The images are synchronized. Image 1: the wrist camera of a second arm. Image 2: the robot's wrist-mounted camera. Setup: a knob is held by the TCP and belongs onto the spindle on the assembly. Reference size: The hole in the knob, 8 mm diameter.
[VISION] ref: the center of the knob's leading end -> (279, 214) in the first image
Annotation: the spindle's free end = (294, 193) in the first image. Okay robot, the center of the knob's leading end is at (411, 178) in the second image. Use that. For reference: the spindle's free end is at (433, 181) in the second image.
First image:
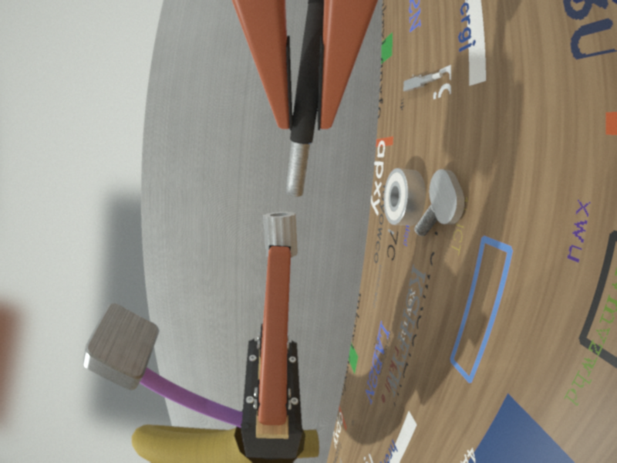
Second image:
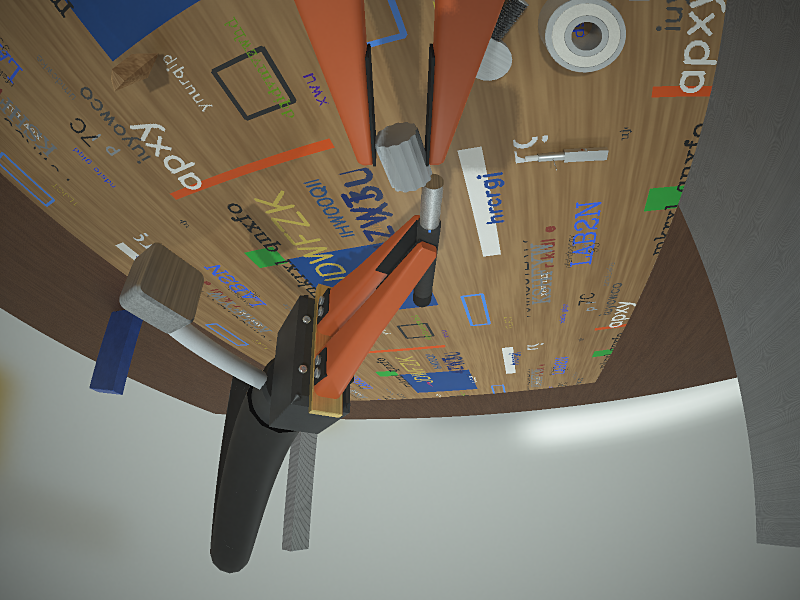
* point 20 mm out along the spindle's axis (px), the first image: (289, 232)
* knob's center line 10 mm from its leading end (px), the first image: (280, 237)
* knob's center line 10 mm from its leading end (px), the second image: (402, 154)
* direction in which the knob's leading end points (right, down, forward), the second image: [0.30, 0.58, 0.75]
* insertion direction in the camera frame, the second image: [0.01, 0.48, 0.88]
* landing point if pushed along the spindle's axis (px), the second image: (411, 193)
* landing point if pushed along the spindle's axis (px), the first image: (280, 199)
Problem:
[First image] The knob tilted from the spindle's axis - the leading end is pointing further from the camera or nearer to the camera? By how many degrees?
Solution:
further, 17°
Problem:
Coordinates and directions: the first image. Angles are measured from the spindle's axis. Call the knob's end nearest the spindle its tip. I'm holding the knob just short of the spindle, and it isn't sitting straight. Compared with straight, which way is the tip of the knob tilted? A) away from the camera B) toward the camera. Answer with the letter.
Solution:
A
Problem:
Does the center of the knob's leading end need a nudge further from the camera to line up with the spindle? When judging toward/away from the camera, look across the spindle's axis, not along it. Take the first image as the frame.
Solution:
yes
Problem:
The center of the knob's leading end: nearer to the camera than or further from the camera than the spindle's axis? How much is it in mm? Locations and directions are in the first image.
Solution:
nearer, 8.1 mm
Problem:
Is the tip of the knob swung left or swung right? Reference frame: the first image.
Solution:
It's swung left.
